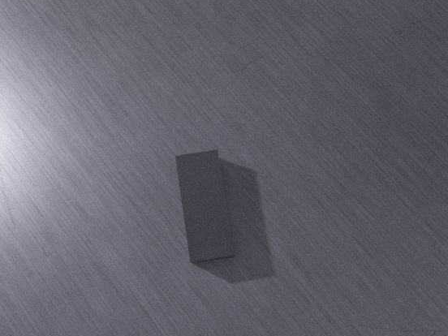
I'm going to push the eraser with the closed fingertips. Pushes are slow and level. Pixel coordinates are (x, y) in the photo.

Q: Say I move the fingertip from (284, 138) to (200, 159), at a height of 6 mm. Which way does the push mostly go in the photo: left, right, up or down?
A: left

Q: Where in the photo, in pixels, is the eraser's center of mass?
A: (204, 206)

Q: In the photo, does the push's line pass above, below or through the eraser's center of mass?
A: Above it

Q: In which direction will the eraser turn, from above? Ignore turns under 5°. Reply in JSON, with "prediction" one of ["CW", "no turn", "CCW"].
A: {"prediction": "CCW"}
